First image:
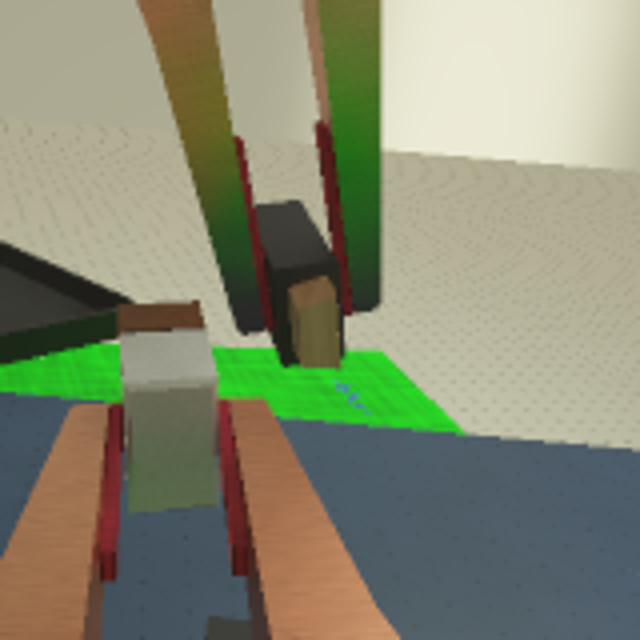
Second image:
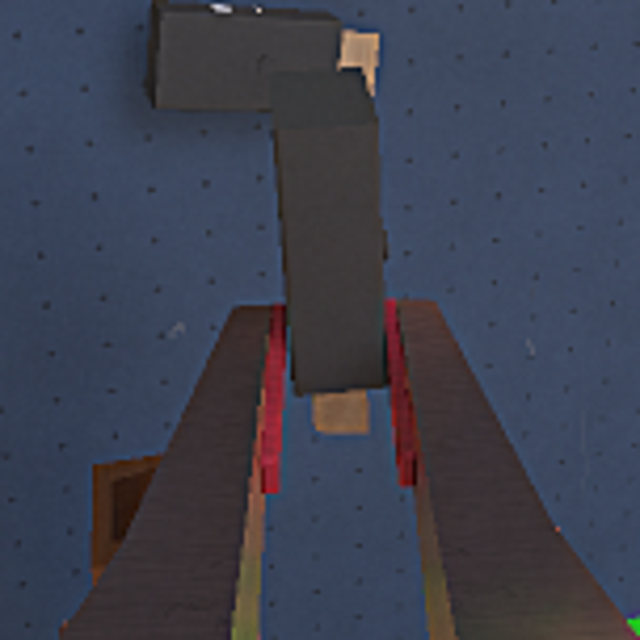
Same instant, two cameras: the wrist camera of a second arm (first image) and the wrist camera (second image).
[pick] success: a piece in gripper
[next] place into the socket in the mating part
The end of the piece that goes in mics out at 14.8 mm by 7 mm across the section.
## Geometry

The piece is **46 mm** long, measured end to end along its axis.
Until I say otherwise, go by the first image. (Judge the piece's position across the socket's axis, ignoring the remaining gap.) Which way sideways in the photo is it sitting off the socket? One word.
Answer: right

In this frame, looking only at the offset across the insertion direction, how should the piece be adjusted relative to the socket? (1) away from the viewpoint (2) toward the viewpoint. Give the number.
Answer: 2
